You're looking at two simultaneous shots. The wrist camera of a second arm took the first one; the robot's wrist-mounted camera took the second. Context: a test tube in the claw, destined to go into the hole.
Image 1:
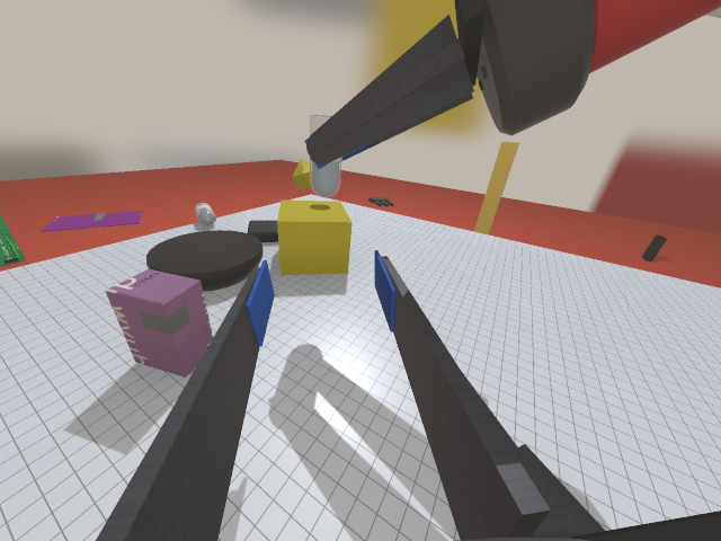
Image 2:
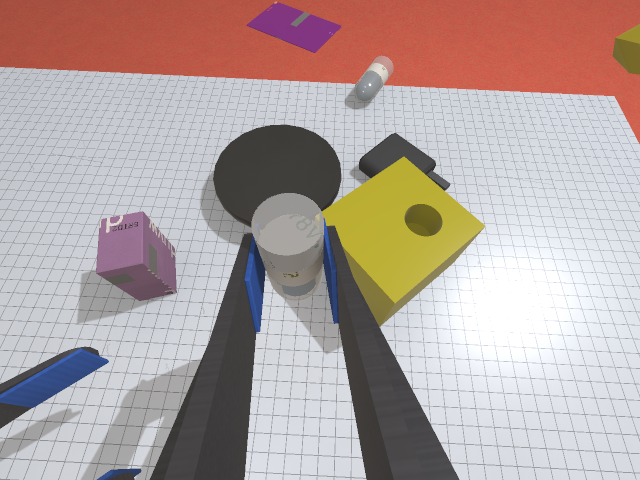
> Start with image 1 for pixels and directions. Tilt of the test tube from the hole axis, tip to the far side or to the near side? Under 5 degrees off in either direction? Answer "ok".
ok
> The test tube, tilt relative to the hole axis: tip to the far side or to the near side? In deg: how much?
0 degrees
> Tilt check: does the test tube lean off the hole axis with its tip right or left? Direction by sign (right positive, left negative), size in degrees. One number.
0
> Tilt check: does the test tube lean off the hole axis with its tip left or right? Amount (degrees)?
0 degrees
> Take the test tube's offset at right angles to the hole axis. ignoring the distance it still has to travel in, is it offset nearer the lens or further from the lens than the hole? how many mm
nearer the lens, 82 mm
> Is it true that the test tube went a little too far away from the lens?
No
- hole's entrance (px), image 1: [320, 207]
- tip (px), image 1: [324, 197]
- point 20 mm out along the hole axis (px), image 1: [320, 186]
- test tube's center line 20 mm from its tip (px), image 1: [325, 166]
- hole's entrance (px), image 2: [423, 219]
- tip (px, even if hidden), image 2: [297, 282]
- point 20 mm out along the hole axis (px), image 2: [434, 199]
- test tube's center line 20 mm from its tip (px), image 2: [294, 262]
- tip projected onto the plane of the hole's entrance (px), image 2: [301, 304]
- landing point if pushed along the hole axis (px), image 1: [323, 237]
